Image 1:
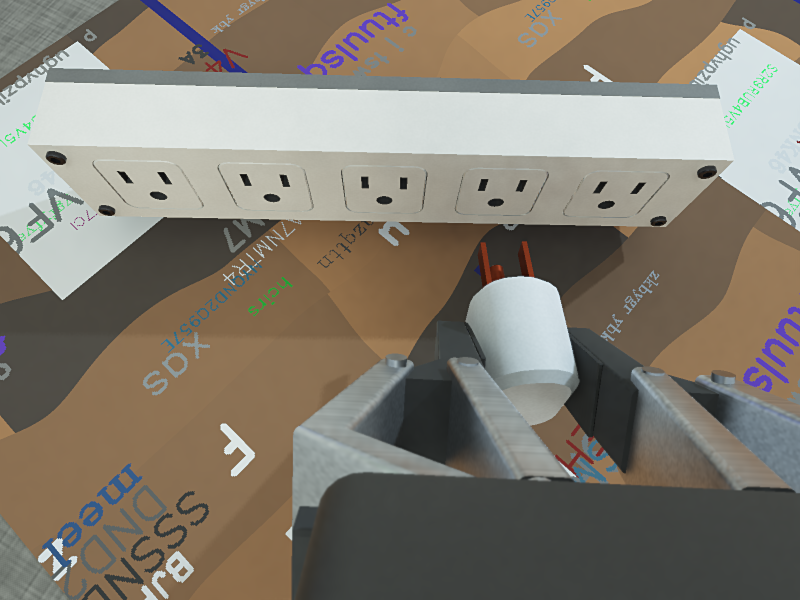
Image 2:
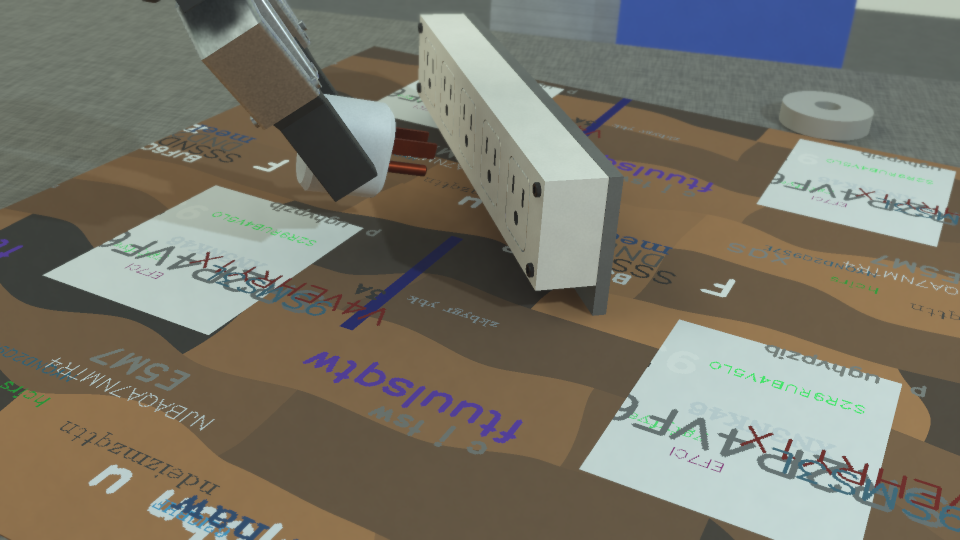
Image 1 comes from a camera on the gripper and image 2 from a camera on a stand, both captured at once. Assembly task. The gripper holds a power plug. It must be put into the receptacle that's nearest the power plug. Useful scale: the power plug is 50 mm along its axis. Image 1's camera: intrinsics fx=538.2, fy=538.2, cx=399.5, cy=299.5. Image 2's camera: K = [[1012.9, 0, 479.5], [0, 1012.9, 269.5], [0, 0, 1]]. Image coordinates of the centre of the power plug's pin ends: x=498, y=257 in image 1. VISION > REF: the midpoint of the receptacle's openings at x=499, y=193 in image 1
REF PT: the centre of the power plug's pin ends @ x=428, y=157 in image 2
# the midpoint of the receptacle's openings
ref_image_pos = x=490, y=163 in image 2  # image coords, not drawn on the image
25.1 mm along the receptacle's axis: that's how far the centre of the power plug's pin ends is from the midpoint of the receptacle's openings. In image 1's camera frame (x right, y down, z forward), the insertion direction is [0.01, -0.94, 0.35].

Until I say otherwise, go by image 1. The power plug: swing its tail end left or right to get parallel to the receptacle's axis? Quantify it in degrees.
5 deg left

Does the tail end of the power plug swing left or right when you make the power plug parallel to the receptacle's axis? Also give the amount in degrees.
5 deg left

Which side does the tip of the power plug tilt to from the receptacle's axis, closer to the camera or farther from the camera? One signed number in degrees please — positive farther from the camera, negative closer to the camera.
11

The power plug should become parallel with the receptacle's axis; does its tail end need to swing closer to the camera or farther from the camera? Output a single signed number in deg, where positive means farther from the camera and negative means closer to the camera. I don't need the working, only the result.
11

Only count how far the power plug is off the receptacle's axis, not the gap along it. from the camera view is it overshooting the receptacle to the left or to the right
to the left

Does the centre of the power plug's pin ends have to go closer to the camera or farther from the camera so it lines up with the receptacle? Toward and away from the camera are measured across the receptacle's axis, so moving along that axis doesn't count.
Farther

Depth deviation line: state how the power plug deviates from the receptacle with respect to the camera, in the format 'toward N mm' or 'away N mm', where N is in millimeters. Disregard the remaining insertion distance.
toward 3 mm
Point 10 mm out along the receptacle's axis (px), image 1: x=500, y=219
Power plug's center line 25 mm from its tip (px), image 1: x=510, y=325
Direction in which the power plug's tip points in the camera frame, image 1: [-0.05, -0.85, 0.53]
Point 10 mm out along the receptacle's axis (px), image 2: x=466, y=164
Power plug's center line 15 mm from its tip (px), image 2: x=392, y=152
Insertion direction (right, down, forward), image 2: [0.97, -0.08, 0.24]
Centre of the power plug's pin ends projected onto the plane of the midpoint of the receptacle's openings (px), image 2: x=489, y=154
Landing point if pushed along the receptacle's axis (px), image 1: x=494, y=188
